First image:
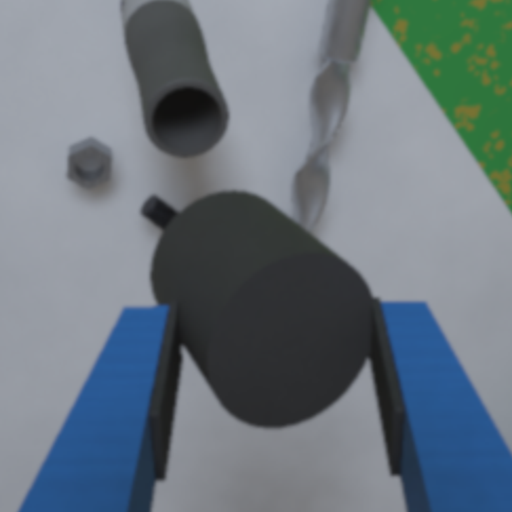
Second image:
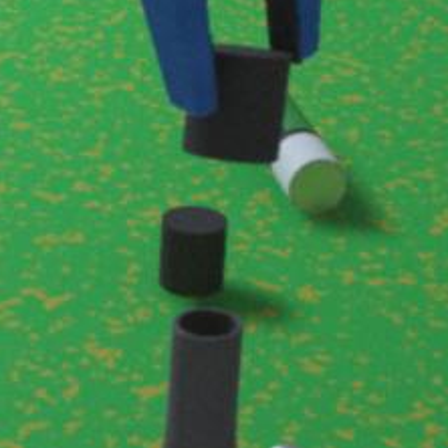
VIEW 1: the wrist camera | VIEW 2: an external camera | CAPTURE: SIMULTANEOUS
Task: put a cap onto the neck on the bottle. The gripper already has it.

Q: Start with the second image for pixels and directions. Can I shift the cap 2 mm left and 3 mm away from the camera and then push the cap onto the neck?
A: Not yet. Swing the cap's tail end 3.1 degrees left and 14.6 degrees toward the camera, pivoting on its leading end. Then make that move, and push it straight on.

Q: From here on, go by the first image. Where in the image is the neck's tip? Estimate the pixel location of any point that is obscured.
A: (187, 119)

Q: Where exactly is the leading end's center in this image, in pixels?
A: (223, 262)

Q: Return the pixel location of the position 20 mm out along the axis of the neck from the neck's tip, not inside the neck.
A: (200, 167)

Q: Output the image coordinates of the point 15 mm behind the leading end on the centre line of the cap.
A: (267, 310)

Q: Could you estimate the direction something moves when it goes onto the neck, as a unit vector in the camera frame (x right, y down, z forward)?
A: [-0.22, -0.36, 0.91]

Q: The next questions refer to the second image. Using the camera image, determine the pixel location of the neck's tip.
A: (207, 323)

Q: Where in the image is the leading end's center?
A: (229, 155)

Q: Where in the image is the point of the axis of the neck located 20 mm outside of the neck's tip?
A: (212, 243)

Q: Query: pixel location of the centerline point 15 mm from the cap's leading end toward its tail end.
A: (238, 86)

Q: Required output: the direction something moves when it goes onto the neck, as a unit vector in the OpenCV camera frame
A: [-0.03, 0.89, 0.45]

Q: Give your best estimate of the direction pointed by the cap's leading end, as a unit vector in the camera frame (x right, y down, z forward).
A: [-0.11, 0.97, 0.21]

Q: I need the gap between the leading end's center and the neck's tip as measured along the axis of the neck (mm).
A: 43

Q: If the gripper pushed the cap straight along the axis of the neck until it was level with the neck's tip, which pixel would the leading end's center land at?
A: (218, 329)

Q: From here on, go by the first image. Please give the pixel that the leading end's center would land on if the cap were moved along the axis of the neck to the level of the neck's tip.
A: (188, 136)

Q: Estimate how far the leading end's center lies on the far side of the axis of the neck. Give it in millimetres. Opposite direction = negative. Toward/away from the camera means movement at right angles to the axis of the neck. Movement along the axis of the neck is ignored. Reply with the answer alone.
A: 3

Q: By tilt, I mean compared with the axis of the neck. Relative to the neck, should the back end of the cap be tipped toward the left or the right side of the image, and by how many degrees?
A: Toward the left side, 13.8 degrees
